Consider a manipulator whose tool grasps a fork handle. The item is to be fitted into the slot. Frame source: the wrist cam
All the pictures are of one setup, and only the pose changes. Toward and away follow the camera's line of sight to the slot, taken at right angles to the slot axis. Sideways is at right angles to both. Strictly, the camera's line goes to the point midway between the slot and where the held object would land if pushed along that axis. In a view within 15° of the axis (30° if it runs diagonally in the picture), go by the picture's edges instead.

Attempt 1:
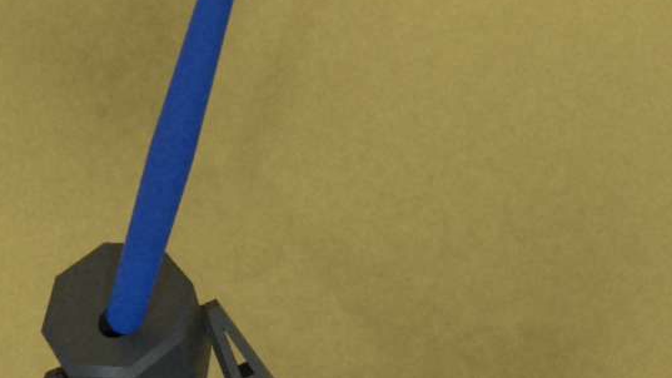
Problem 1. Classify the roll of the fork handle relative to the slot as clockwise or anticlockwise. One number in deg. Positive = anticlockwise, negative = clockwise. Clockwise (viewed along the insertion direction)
-32.8
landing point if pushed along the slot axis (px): (123, 328)
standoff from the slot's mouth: 0.0013 m

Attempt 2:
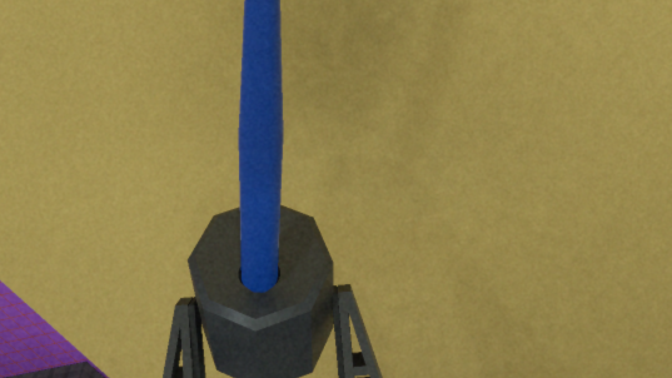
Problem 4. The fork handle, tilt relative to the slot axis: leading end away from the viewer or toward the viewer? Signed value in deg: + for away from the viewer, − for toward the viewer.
2.1
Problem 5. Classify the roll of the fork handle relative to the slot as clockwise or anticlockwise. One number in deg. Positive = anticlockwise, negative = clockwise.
1.4
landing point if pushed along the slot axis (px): (259, 287)
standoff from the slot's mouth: 0.0011 m

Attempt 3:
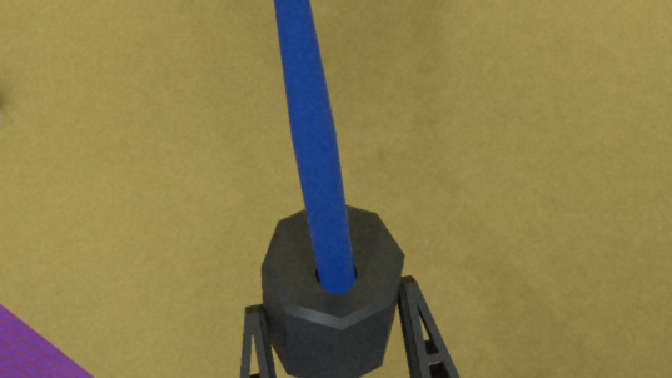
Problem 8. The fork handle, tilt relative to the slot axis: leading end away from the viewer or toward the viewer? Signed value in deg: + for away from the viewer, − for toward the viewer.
1.8
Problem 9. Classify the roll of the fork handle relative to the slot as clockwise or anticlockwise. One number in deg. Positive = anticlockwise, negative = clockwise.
0.5
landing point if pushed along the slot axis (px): (338, 293)
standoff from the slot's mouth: 0.0034 m

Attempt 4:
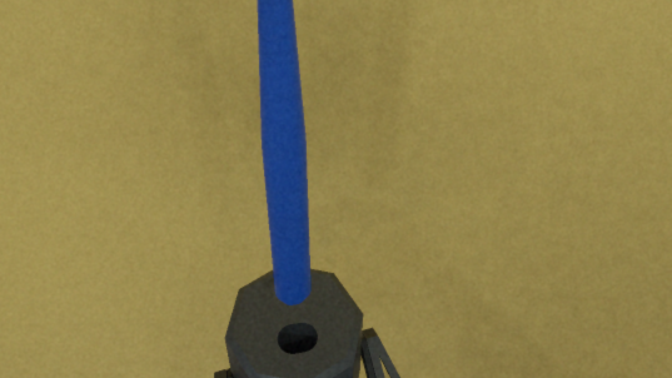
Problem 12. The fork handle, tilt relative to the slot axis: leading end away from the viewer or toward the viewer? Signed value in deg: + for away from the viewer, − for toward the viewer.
0.0
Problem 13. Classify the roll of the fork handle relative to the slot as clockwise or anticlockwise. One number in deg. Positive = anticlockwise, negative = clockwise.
0.0
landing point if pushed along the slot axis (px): (295, 336)
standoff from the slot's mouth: 0.0204 m

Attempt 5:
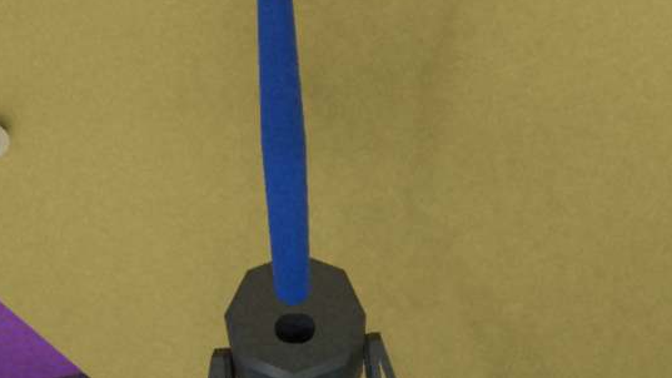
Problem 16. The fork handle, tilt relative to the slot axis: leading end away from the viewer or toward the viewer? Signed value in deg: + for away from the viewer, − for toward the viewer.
0.0
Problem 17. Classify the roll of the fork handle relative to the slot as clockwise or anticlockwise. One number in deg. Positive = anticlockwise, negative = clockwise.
0.0
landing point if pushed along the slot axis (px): (295, 328)
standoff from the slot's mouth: 0.0161 m

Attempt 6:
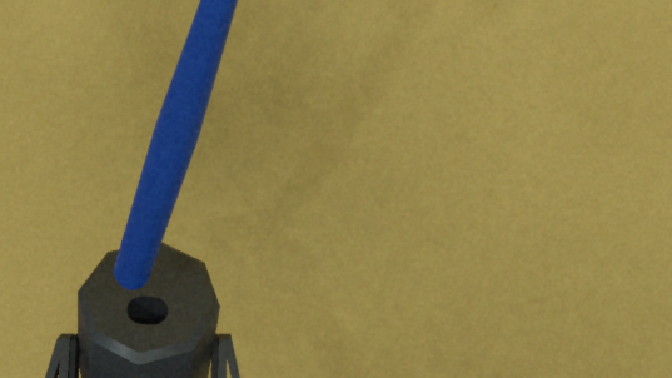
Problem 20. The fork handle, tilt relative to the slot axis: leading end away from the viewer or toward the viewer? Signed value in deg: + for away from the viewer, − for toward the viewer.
7.3
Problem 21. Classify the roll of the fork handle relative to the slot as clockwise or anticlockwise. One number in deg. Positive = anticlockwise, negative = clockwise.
-18.8
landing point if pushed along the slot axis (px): (126, 320)
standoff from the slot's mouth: 0.0163 m

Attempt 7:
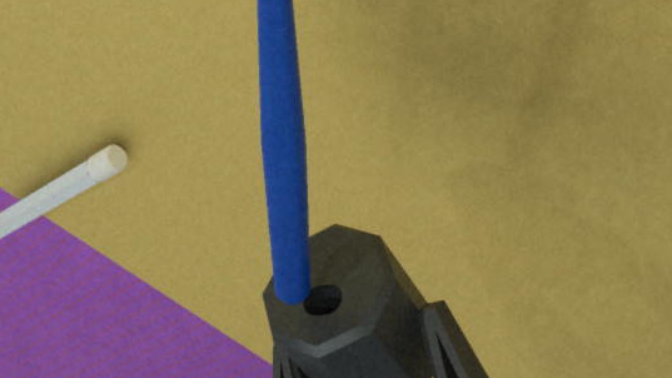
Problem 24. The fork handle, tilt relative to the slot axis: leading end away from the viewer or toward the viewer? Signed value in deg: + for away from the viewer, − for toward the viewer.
17.0
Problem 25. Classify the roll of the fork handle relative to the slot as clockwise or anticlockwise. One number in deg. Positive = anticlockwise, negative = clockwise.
6.6
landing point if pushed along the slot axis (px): (303, 309)
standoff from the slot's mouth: 0.0058 m
